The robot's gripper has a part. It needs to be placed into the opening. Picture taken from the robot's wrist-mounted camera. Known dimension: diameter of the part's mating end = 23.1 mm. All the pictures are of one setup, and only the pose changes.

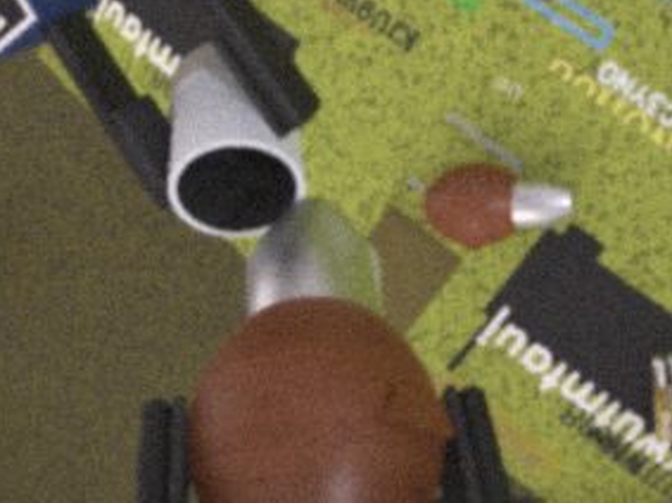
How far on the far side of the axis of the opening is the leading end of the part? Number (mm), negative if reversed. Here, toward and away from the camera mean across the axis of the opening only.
0
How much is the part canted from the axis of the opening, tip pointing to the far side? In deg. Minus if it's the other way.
-7
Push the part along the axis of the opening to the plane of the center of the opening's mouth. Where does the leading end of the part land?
(307, 185)
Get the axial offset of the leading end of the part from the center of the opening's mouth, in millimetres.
9 mm

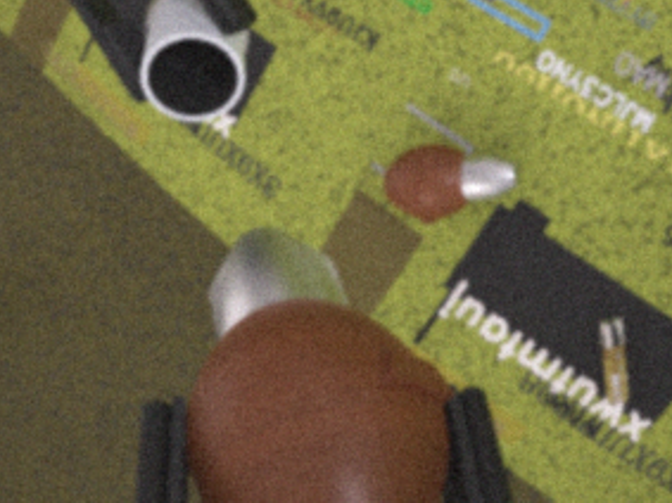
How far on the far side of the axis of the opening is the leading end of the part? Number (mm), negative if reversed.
0
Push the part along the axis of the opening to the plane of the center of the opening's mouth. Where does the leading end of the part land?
(254, 80)
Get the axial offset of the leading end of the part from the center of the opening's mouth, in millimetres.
63 mm

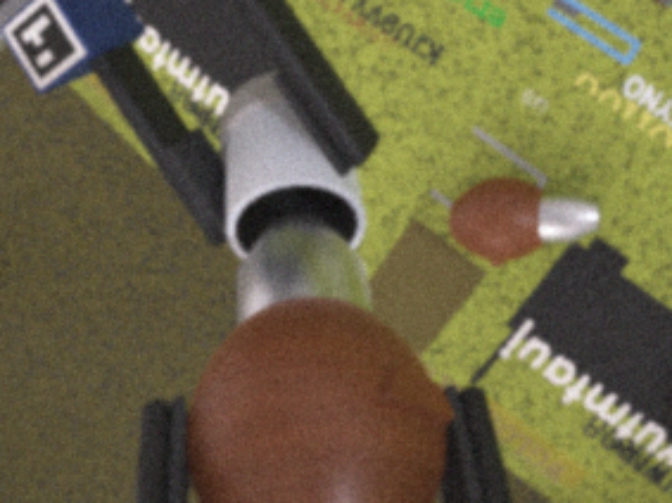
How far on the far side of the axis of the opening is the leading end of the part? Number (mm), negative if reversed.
0
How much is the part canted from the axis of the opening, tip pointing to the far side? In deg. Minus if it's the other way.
0
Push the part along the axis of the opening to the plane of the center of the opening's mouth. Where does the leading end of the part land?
(296, 229)
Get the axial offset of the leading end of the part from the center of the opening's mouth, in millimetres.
1 mm

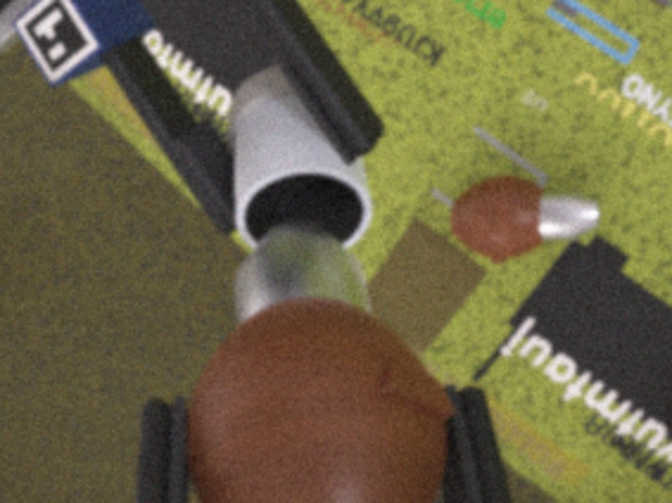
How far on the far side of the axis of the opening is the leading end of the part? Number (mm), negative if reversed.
1
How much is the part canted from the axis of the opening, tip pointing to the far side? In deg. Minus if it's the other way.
2
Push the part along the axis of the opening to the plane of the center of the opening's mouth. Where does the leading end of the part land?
(293, 221)
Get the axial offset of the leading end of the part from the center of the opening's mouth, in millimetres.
5 mm

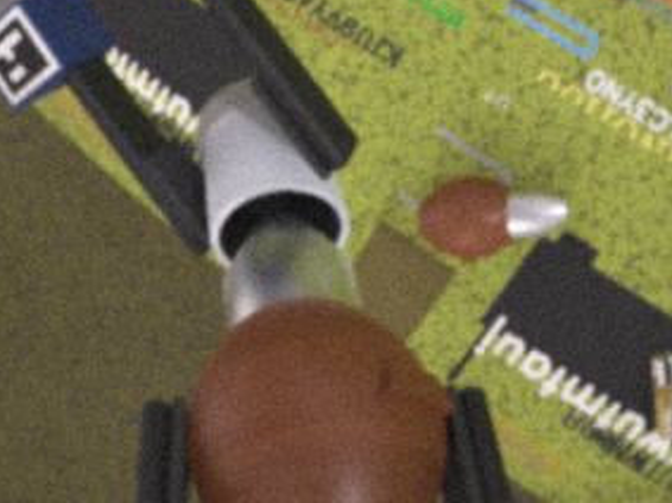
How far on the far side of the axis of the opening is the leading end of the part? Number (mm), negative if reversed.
0
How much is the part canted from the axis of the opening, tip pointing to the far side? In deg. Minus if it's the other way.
0
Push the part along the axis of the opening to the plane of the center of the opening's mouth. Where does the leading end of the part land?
(280, 234)
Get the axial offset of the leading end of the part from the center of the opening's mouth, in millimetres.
1 mm
